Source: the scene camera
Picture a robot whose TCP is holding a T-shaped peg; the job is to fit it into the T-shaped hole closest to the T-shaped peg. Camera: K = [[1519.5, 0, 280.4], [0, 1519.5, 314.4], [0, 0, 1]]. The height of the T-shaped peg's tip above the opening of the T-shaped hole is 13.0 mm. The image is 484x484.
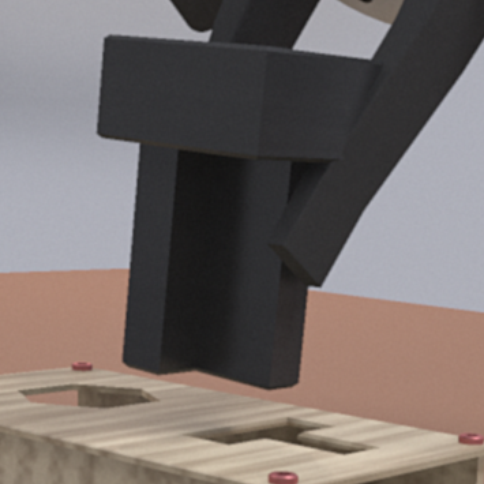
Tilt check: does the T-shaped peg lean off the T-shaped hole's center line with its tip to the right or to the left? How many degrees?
left, 2.9 degrees

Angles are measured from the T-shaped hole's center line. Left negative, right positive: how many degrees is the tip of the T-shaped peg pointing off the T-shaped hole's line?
-2.9°

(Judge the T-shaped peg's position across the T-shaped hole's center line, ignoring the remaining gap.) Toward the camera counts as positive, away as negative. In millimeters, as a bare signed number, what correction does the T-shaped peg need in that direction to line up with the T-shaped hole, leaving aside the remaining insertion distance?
10

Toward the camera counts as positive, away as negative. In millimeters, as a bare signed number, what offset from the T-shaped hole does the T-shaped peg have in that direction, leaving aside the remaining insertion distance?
-10

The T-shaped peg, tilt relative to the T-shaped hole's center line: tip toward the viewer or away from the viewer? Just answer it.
away

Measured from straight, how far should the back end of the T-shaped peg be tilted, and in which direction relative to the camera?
2.4°, away from the camera

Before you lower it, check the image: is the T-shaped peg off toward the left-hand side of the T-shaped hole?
Yes

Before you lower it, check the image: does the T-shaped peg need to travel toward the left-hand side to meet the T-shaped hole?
No

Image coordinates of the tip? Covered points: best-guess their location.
(227, 375)

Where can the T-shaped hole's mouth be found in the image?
(296, 437)

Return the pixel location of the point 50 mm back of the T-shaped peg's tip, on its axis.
(245, 172)

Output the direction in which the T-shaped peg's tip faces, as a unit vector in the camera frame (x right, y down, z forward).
[-0.10, 0.98, 0.15]

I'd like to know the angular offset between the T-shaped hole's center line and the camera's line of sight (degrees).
79.2 degrees

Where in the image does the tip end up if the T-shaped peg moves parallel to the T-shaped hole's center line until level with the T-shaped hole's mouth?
(225, 427)

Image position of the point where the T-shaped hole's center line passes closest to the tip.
(299, 384)
